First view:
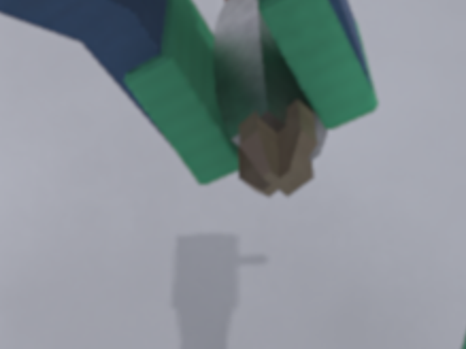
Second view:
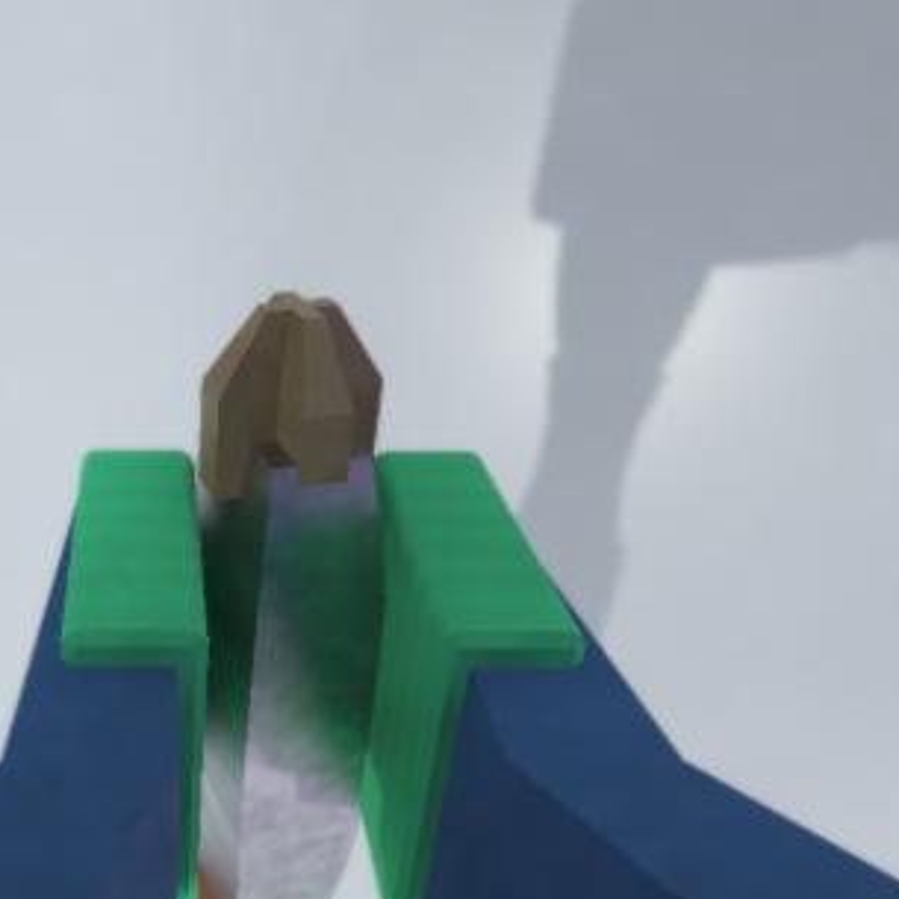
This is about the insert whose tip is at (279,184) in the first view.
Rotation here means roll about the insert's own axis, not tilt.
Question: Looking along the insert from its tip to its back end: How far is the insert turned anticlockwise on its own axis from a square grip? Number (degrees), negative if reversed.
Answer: 17
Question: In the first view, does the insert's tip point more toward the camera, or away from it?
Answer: toward
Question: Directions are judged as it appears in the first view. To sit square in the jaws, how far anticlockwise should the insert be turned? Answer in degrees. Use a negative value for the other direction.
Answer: -17
